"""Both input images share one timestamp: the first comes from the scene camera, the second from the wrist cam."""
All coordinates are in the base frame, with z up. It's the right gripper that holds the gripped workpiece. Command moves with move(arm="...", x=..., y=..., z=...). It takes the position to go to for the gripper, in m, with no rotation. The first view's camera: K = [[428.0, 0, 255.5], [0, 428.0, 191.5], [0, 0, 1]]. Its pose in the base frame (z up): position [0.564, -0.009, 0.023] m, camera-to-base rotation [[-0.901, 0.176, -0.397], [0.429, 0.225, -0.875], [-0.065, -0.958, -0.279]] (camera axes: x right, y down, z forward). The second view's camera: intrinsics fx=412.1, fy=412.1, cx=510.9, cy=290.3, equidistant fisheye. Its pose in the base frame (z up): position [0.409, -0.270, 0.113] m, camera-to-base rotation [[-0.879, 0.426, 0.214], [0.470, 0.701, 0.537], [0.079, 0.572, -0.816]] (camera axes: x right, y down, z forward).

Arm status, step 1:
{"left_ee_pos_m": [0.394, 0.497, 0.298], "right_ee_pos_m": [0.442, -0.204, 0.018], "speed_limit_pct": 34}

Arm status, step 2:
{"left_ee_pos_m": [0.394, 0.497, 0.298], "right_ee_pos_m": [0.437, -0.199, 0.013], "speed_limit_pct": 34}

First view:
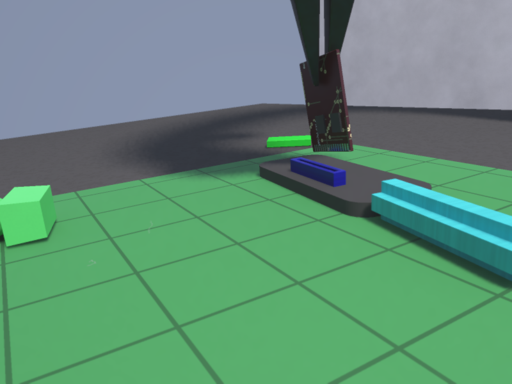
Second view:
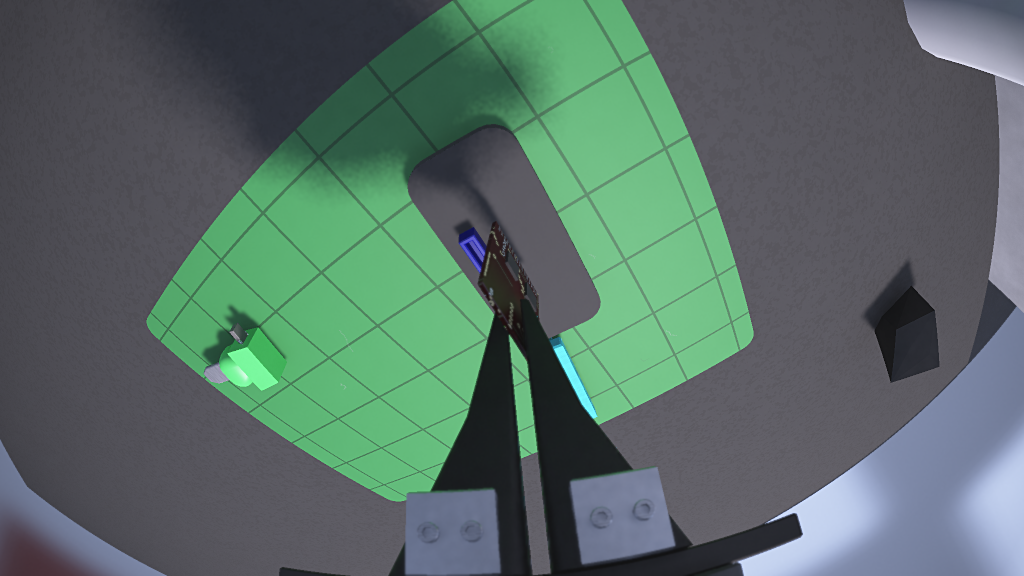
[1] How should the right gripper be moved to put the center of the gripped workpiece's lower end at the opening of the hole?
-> move(arm="right", x=0.450, y=-0.195, z=0.009)

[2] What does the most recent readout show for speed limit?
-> 34%
